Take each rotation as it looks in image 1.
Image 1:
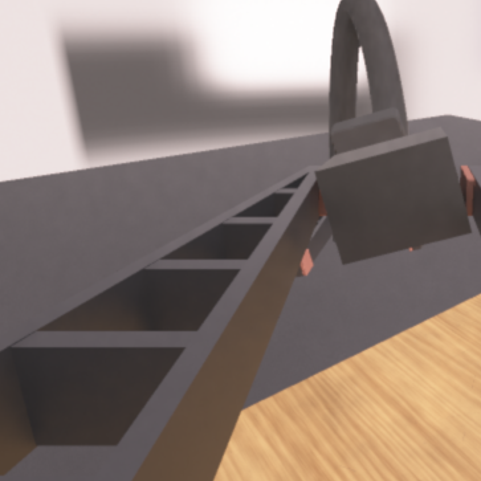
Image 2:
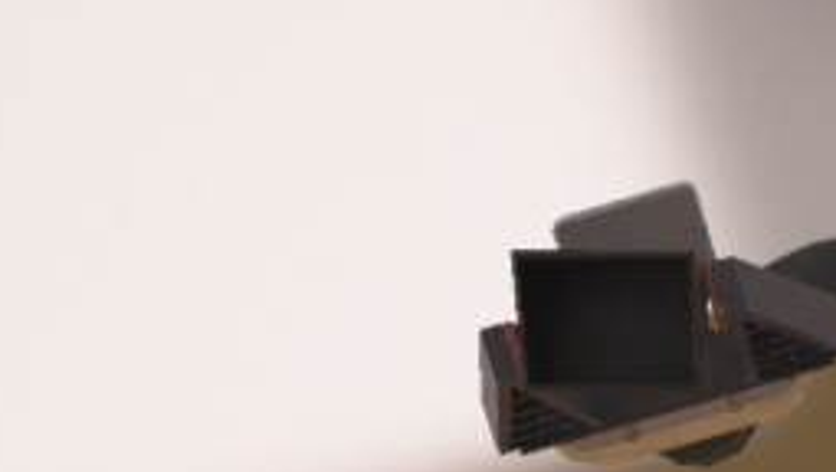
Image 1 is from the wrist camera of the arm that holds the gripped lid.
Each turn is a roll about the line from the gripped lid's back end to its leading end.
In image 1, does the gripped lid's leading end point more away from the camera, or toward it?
Away

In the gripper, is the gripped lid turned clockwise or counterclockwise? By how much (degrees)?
15° counterclockwise
